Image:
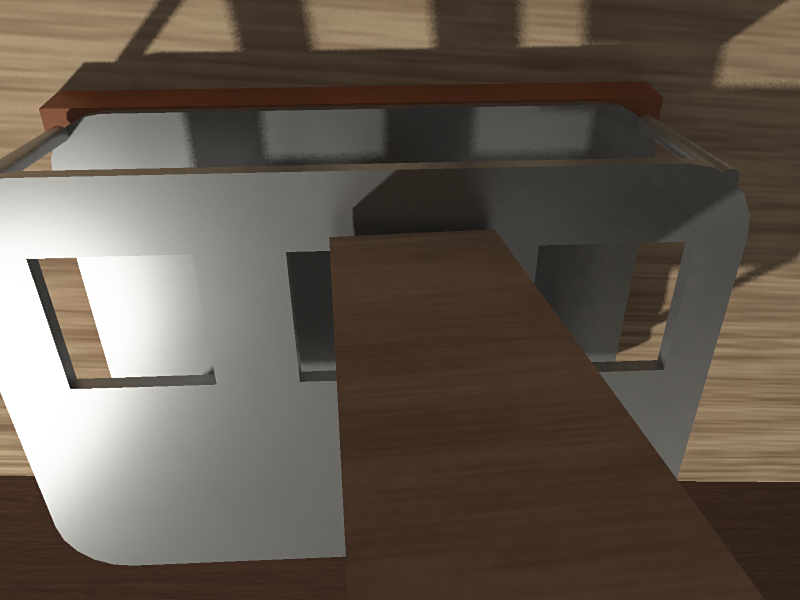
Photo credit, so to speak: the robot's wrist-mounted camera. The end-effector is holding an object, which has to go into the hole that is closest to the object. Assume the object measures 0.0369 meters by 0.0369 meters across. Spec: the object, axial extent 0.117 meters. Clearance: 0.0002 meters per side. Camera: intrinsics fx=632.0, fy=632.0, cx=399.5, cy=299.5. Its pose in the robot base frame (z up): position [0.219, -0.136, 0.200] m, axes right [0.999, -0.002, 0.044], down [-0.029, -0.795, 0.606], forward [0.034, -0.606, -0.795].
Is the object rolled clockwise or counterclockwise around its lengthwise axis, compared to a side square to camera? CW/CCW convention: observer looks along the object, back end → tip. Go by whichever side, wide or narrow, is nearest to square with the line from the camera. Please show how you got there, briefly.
Across its tip, its midline runs from [338, 309] to [483, 300]
Square to the camera, that would run from [342, 326] to [482, 284]
So it's rolled about 15° clockwise
Final answer: clockwise
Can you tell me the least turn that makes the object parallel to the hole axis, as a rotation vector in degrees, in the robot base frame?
[3, -4, 1]
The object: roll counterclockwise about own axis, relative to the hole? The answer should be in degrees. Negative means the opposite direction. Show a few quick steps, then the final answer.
Across its tip, its midline runs from [338, 309] to [483, 300]
Matched to the hole, that would run from [338, 309] to [483, 300]
So it's rolled about 0°
Final answer: 0
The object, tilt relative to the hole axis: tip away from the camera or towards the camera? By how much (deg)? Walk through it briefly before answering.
If it were straight, the object would be seen about 31° from end-on
It's seen about 28° from end-on
Its back end leans 31 - 28 = 3° towards the camera, so its tip points away from the camera
Final answer: away, 3°
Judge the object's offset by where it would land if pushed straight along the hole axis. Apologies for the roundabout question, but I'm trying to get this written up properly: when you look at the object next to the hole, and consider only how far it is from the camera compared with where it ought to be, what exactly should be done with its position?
Move it farther from the camera
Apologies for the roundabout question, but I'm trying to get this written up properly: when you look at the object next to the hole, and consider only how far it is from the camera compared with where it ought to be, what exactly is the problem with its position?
It's too close to the camera
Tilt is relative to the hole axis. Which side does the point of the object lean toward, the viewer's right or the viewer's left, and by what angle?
The viewer's left, 4°
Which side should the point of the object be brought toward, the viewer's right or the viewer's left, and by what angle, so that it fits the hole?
The viewer's right, 4°
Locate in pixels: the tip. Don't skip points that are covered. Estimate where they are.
[411, 305]
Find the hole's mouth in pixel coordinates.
[369, 318]
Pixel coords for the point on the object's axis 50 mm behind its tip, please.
[452, 440]
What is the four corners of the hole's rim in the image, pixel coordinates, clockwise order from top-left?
[285, 252], [447, 247], [443, 377], [299, 381]
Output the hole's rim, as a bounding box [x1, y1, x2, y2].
[285, 247, 447, 381]
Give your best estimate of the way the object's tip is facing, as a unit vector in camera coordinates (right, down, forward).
[-0.12, -0.44, 0.89]
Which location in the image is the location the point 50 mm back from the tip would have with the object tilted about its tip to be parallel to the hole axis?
[429, 456]
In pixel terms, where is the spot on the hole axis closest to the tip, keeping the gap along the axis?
[369, 327]
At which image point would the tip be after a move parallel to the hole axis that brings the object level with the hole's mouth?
[410, 296]
